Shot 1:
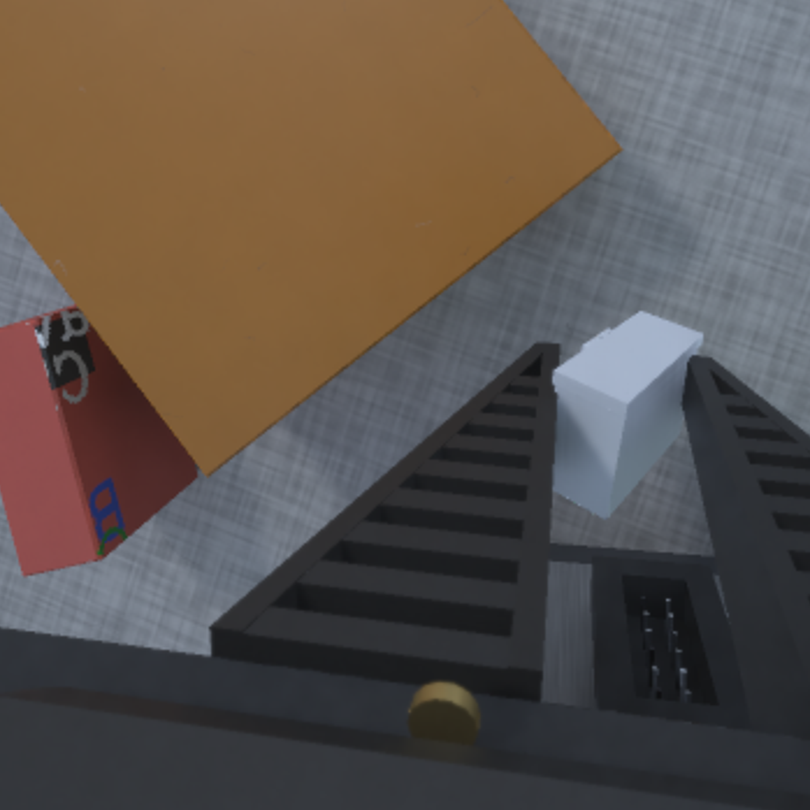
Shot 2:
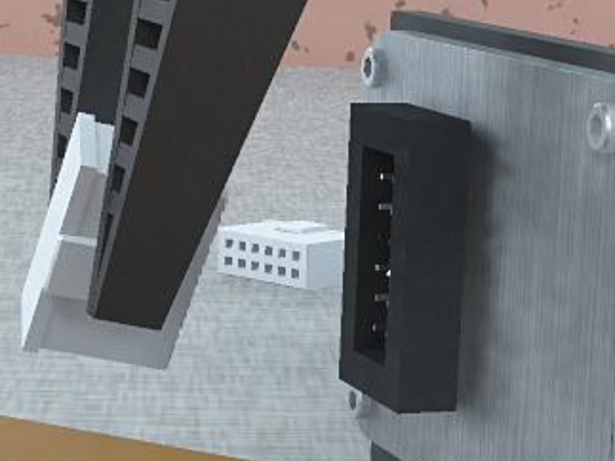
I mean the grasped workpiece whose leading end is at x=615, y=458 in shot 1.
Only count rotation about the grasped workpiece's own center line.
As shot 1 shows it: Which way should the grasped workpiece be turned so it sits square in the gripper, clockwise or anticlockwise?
Anticlockwise
